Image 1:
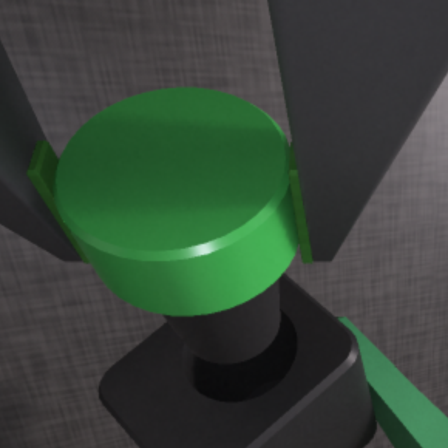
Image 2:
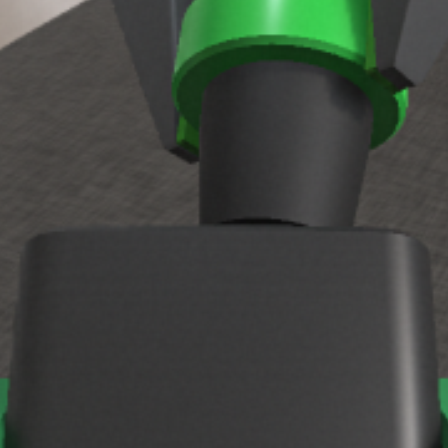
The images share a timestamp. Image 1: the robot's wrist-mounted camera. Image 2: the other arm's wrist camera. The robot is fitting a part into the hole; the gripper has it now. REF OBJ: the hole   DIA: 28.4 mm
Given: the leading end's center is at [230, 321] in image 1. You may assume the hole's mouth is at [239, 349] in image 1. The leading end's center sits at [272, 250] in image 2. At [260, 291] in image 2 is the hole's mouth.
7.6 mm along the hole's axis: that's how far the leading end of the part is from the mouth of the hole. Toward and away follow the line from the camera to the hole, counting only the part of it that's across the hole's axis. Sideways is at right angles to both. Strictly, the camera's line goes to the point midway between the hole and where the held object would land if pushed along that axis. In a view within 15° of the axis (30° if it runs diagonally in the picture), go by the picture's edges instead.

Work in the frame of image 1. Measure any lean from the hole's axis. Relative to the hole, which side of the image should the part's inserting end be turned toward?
Right

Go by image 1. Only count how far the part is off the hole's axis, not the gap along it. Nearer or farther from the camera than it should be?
farther

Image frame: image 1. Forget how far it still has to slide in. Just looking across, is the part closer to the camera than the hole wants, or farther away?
farther away
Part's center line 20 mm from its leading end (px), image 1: [206, 256]
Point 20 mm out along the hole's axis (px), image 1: [207, 295]
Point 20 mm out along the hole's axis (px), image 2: [260, 174]
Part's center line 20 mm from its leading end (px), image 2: [284, 137]
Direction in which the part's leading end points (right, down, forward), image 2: [-0.12, 0.96, -0.25]
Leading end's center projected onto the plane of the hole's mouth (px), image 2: [272, 295]
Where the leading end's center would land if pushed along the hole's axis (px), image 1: [241, 340]

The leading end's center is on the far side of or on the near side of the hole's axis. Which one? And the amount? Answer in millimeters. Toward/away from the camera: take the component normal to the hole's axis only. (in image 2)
2 mm to the far side
